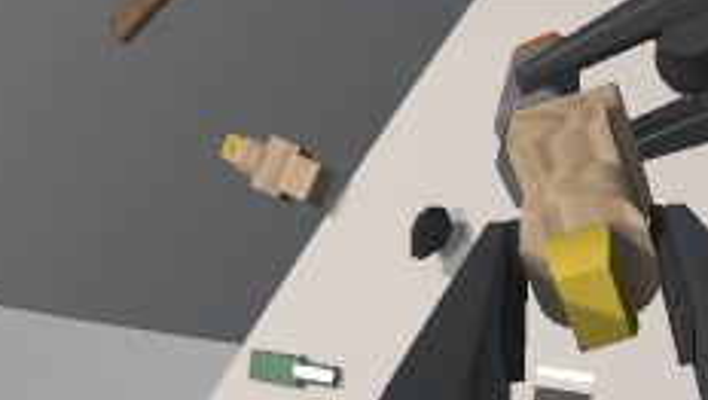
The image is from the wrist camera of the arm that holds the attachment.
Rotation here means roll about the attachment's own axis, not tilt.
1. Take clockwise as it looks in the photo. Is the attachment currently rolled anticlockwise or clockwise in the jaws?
Anticlockwise
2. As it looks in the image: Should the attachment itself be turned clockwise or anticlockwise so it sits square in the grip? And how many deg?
12 degrees clockwise
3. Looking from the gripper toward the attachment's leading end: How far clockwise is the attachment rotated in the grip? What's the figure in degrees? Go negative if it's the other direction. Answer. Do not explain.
-12
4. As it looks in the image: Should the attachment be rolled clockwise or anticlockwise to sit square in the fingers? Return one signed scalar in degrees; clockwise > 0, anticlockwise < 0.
+12
